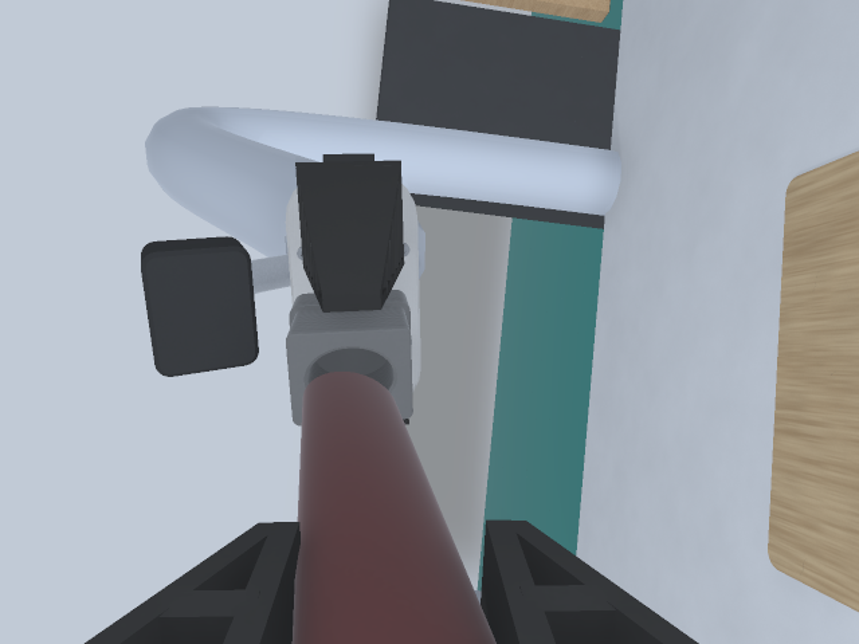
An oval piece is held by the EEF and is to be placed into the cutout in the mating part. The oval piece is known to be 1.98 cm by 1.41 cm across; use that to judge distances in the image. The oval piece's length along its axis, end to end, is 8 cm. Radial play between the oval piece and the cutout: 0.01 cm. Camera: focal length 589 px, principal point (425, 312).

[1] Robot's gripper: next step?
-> Tilt the oval piece's tail end 4° to the left and 5° further from the camera, pivoting on its leading end. Roll it 24° anticlockwise, as seen from its tail end. Shift the oval piece 1.2 mm further from the camera. Then push it straight in.
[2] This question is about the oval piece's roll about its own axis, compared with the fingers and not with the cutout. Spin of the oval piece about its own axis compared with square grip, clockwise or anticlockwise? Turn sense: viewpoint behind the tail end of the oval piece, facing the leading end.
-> clockwise
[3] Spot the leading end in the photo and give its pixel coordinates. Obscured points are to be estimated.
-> (351, 406)
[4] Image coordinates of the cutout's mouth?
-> (351, 378)
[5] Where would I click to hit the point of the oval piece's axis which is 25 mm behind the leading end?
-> (361, 459)
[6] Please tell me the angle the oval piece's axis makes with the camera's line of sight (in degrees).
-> 20
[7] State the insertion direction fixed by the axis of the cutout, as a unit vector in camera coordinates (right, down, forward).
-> [-0.11, -0.27, 0.96]
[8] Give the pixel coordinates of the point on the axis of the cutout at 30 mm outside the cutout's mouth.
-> (348, 439)
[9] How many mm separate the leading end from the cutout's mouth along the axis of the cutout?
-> 18.2 mm
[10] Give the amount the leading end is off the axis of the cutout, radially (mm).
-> 1.2
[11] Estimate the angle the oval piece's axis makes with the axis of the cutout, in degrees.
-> 7
